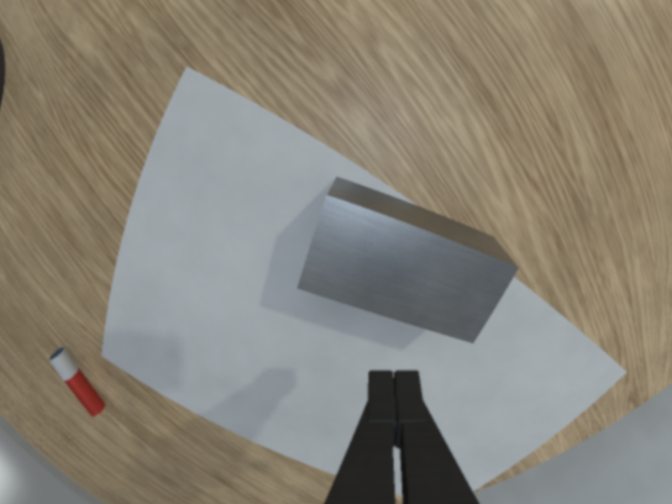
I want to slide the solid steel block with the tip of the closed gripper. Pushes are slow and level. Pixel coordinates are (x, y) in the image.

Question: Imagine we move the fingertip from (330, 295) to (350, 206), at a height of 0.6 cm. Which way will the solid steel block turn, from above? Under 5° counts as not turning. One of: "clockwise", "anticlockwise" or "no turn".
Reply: clockwise
